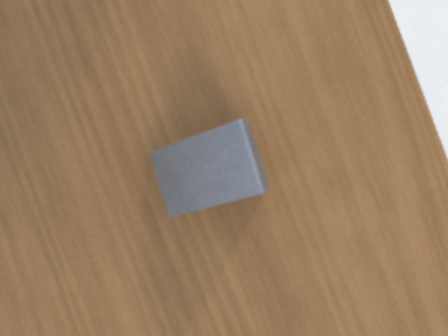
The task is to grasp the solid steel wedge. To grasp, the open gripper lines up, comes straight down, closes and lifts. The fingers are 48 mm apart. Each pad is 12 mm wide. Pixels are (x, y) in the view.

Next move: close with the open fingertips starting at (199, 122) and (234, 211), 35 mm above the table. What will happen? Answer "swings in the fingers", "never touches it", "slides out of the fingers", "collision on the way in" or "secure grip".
secure grip
